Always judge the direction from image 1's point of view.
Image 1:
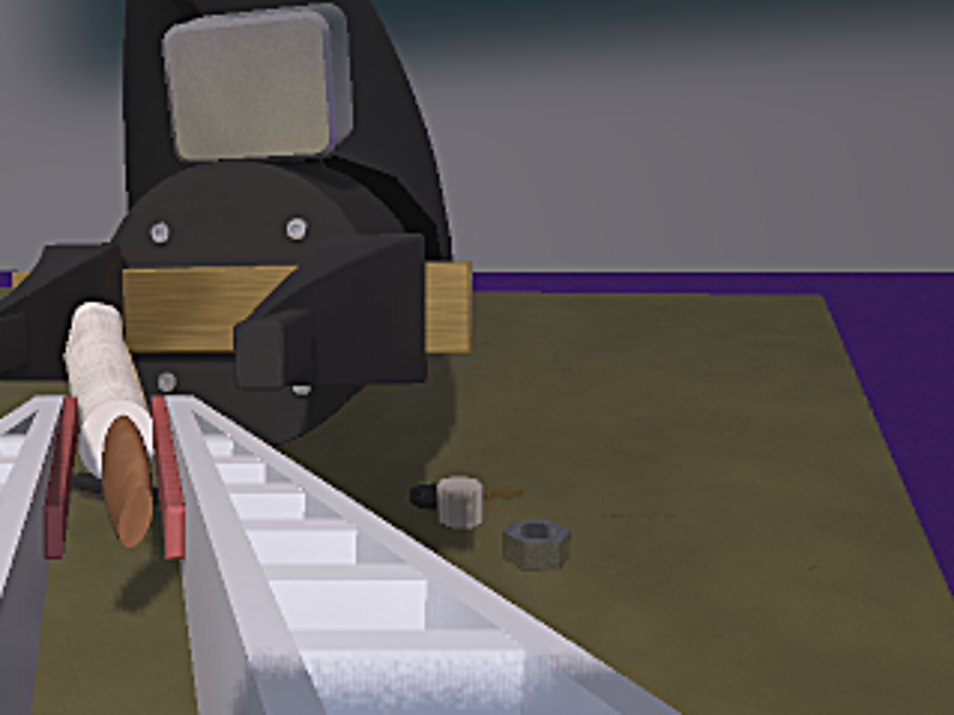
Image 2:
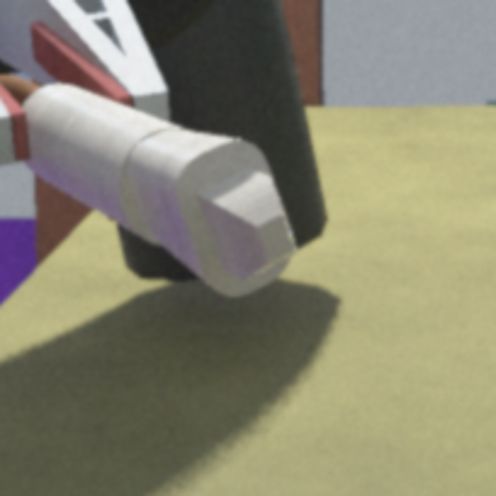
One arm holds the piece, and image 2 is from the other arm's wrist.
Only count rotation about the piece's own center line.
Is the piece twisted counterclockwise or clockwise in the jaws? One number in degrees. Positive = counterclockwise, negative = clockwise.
-14.0
